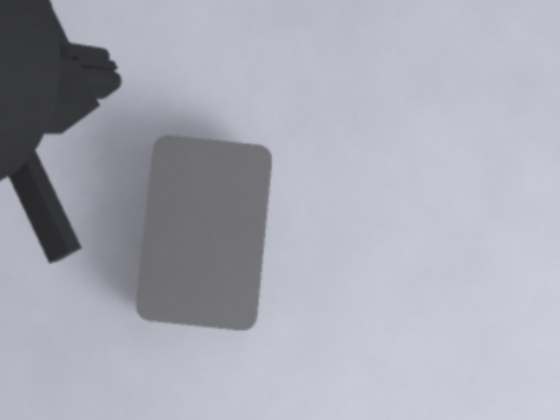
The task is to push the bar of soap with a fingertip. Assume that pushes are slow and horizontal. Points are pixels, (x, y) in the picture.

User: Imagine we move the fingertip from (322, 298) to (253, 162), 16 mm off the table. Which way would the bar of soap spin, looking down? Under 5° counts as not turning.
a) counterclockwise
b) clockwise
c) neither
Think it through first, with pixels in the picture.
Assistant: In the picture, it goes mostly up.
The center of mass is at (203, 233).
The push's line passes right of the center of mass.
Pushing up, right of the center of mass, turns it counterclockwise.
Answer: a
